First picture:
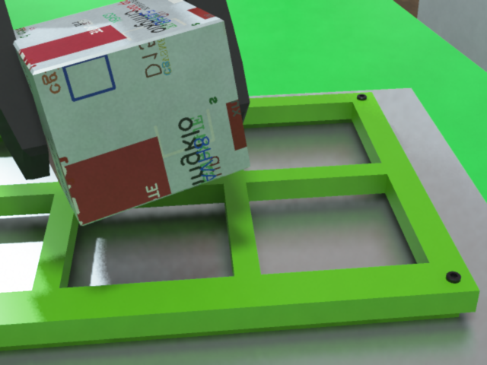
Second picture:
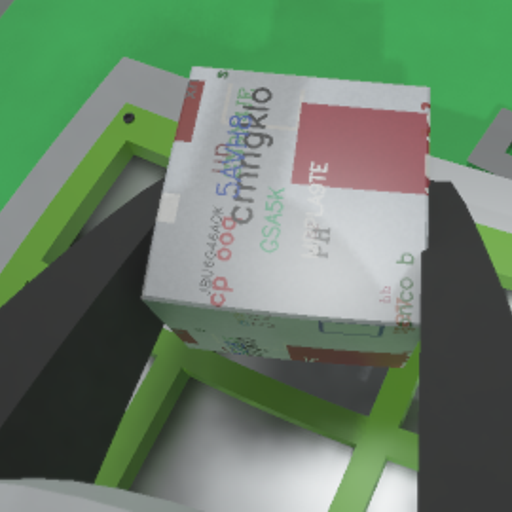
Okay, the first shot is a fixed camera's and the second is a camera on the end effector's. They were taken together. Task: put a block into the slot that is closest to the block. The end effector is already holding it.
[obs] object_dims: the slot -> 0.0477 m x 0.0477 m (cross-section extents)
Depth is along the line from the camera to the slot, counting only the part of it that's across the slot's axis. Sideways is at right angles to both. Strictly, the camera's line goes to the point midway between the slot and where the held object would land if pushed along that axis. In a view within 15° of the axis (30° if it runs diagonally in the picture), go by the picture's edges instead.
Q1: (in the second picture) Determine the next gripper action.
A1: Tilt the block's rear end 3 degrees to the left and 9 degrees away from the viewer, pivoting on its bottom. Turn it 19 degrees clockwise, as seen from its rear end. Then push it straight in.
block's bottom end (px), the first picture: (143, 165)
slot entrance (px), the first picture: (149, 230)
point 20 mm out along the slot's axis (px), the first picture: (143, 174)
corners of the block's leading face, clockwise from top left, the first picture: (50, 162), (190, 117), (247, 167), (83, 225)
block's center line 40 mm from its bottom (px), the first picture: (108, 29)
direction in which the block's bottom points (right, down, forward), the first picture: [0.16, 0.87, 0.46]
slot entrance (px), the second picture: (317, 300)
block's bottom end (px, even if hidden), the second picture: (304, 260)
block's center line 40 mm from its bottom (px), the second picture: (295, 188)
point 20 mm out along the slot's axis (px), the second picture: (306, 266)
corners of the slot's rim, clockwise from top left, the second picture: (276, 199), (436, 254), (368, 416), (194, 343)
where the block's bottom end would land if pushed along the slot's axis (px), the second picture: (316, 300)
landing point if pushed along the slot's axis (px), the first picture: (150, 230)

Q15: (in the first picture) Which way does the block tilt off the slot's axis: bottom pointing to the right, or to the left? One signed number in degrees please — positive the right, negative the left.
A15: 8

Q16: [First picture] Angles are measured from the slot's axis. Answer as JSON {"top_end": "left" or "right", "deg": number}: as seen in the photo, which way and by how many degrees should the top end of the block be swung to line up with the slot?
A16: {"top_end": "right", "deg": 8}
